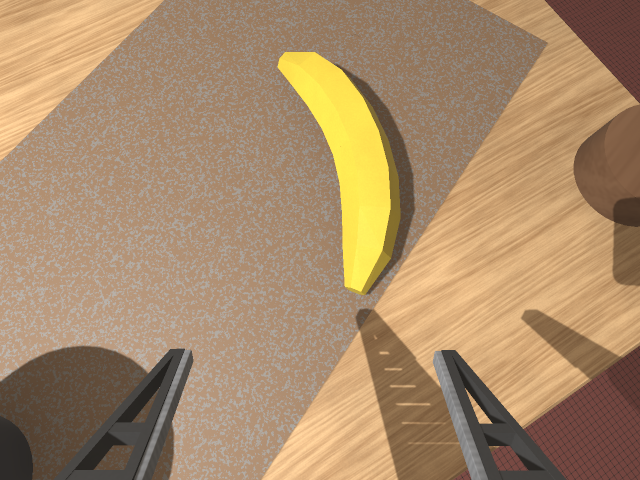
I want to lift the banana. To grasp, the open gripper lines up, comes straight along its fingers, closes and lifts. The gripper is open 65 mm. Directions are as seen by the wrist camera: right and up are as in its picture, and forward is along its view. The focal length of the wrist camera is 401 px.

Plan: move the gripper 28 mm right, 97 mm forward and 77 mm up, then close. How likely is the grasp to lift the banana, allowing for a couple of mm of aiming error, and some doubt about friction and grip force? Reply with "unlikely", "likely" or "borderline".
borderline
